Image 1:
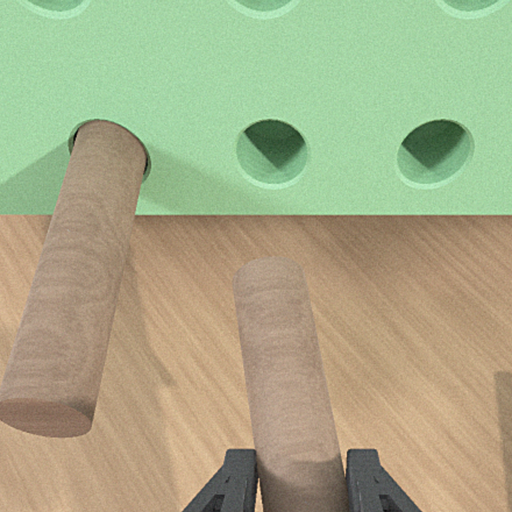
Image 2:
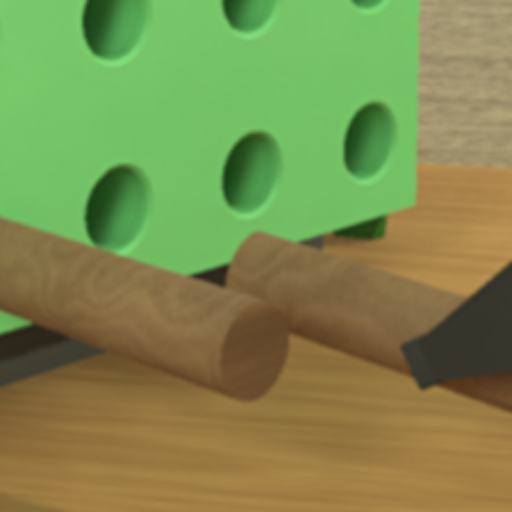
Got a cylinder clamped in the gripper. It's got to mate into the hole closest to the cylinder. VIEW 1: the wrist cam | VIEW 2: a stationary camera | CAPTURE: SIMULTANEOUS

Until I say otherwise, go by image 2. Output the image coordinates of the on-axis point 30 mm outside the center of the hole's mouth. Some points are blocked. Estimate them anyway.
(220, 240)

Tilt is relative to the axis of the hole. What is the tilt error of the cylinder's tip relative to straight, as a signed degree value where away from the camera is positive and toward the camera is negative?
-11°

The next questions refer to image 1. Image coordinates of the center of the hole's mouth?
(271, 156)

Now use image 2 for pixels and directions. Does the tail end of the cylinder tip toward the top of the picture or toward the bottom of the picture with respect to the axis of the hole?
Down

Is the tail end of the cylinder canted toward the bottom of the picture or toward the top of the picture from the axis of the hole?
Down

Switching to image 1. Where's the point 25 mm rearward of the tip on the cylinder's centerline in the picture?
(284, 372)

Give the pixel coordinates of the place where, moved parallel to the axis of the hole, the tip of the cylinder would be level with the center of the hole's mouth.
(272, 173)

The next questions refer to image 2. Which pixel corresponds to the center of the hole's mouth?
(119, 210)

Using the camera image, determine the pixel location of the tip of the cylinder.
(249, 273)

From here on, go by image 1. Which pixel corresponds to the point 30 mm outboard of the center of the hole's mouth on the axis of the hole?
(268, 239)

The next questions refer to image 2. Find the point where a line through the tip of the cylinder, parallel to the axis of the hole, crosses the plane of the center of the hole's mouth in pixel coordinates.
(119, 233)

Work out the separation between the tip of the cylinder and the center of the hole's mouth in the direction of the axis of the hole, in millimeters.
38.2

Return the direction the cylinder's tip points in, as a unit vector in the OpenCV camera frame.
[-0.74, -0.20, 0.64]

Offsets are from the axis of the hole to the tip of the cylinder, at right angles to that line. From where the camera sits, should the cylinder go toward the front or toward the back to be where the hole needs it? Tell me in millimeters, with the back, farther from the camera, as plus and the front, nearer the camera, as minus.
-2.0 mm

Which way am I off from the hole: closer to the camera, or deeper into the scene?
Deeper into the scene.

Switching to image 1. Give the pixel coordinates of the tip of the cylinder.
(268, 280)
